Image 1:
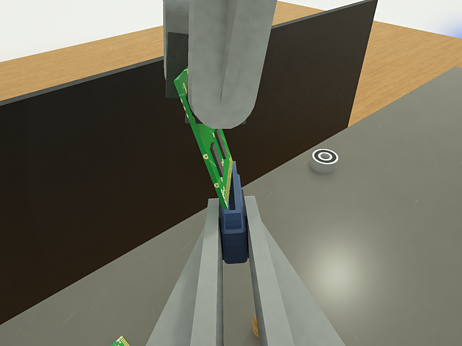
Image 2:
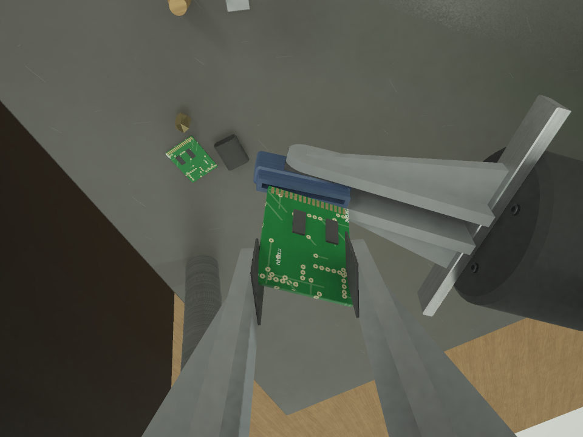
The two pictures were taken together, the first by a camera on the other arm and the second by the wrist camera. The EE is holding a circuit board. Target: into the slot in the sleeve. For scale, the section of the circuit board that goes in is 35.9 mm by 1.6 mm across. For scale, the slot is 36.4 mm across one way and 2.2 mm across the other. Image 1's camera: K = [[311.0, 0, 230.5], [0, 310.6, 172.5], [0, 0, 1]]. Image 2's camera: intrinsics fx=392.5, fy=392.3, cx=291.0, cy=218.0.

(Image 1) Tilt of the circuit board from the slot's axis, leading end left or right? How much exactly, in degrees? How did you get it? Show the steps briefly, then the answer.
Leading end at (228, 183)
30 mm back along its center line: (204, 113)
If it were straight, that would be at (223, 111)
The difference has a component of 19.9 px left
At about 2.81 px/mm, that's 19.9 / 2.81 = 7.1 mm
Its back end leans asin(7.1 / 30) = 14° that way, so its leading end points right
Answer: 14 degrees right
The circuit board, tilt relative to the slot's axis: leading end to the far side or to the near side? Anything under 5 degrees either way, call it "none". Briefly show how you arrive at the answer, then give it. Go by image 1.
If it were straight, the circuit board would be seen about 59° from end-on
It's seen about 61° from end-on
Its back end leans 61 - 59 = 2° to the far side, so its leading end points to the near side
Answer: none
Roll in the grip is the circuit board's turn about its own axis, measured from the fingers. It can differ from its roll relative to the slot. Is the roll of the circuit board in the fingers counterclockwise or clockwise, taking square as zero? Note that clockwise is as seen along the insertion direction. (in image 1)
clockwise
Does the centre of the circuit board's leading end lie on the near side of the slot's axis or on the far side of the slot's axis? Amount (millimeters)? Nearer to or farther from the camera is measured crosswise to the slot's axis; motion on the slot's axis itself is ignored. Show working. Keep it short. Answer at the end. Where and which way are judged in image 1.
Image 1: leading end at (228, 183), slot at (230, 183)
Image 2: leading end at (308, 198), slot at (303, 194)
Let g be the gap along the axis, d the offset away from image 1's camera, and s the offset to the right in image 1
s ≈ -0.7 mm
In image 1 it looks 0.3 mm out along the axis: 0.85 g + 0.52 d = 0.3
In image 2 it looks 1.8 mm across the axis (right is positive): -0.94 d + 0.35 s = 1.8
Solving: g = 1.7 mm, d = -2.2 mm
Answer: 2.2 mm to the near side
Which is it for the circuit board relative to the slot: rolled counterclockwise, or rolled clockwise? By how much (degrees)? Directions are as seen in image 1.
5 degrees clockwise
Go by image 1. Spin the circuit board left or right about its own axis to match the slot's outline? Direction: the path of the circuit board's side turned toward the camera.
right
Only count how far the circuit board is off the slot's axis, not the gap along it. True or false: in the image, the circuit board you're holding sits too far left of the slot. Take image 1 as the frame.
True
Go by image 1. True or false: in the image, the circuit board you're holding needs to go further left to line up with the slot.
False
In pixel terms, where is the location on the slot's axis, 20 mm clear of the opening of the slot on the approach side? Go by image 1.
(227, 138)
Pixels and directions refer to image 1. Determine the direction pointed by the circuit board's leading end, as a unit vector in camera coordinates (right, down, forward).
[0.29, 0.84, 0.45]
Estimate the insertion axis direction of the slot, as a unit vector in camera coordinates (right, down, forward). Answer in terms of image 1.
[0.06, 0.87, 0.49]
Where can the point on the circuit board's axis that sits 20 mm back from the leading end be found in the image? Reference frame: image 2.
(307, 235)
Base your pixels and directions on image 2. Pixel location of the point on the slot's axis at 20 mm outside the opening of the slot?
(306, 221)
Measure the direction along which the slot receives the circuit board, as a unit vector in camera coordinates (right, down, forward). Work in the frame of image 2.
[-0.03, -0.57, 0.82]
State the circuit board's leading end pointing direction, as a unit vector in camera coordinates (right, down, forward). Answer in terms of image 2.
[0.06, -0.74, 0.67]
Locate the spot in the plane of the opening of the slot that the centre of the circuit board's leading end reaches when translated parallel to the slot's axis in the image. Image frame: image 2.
(308, 196)
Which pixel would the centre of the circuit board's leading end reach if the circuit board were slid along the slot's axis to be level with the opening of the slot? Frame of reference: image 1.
(229, 186)
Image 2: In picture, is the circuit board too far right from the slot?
Yes
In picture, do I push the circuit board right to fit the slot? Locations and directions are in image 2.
No
